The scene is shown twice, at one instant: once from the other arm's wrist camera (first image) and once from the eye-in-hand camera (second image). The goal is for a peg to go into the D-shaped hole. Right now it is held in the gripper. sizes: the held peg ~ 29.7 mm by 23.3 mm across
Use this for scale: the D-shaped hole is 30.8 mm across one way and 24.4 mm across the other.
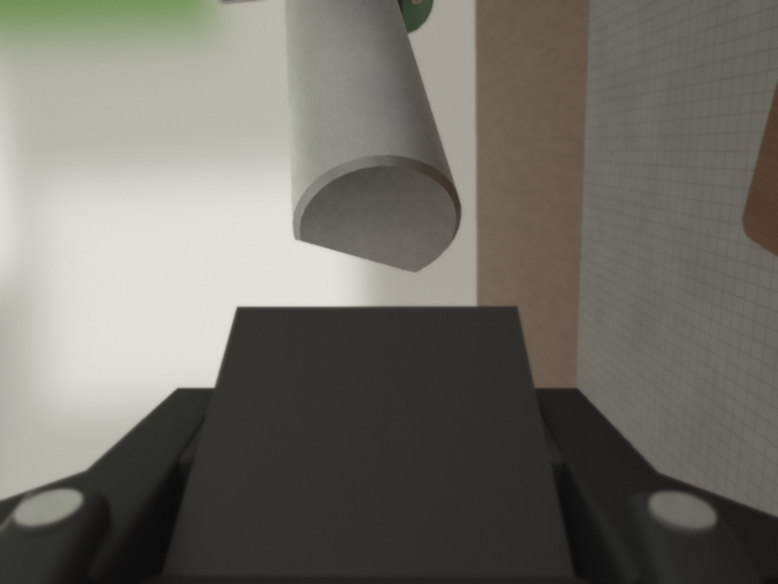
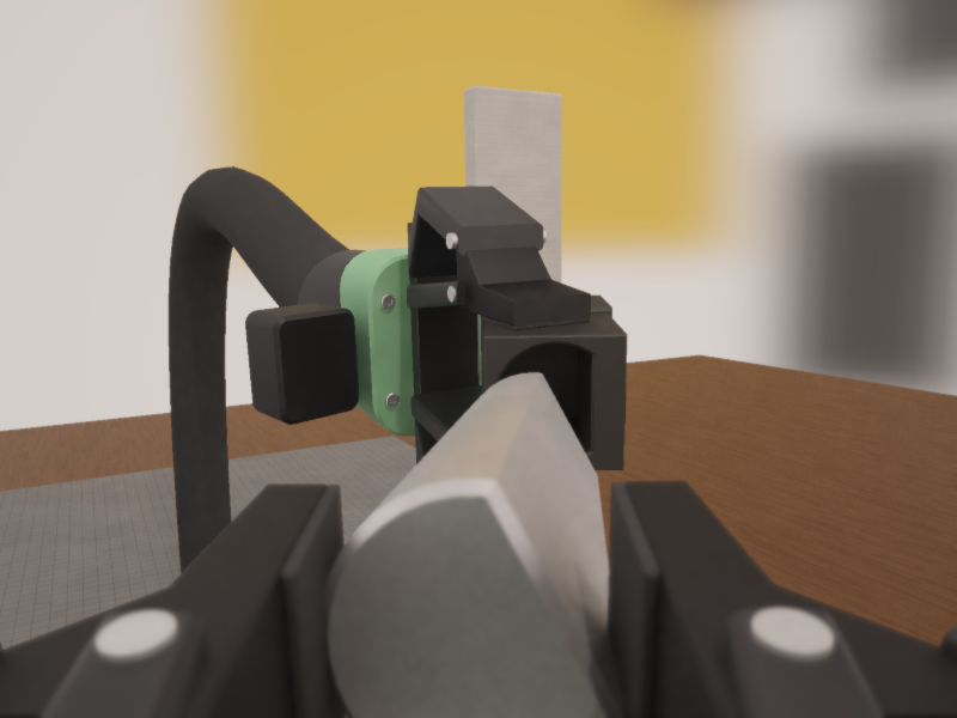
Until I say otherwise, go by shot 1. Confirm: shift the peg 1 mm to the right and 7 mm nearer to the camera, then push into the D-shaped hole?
Not yet. That move goes the wrong way. Swing the peg's rear end 8° to the right and 6° further from the camera, pivoting on its tip. Roll it 28° clockwise, as seen from its rear end. Shift the peg 1 mm to the right and 7 mm further from the camera. Then slide it straight in.
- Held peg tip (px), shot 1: [378, 230]
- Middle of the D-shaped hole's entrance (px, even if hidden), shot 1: [379, 390]
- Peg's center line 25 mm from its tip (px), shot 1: [364, 145]
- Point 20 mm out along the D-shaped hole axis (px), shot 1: [381, 296]
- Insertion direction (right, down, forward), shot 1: [-0.01, 0.68, -0.73]
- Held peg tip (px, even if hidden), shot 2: [534, 442]
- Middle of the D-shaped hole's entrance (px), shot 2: [555, 404]
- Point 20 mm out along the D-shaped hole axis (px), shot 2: [562, 430]
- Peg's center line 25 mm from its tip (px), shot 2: [526, 469]
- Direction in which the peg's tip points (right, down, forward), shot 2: [0.13, -0.09, 0.99]
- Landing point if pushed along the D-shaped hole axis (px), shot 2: [528, 403]
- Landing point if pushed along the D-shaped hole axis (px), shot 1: [374, 360]
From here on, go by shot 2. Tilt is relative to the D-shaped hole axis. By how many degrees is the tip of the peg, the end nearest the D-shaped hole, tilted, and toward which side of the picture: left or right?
4° to the right
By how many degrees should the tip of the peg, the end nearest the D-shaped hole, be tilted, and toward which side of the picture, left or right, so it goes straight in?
4° to the left
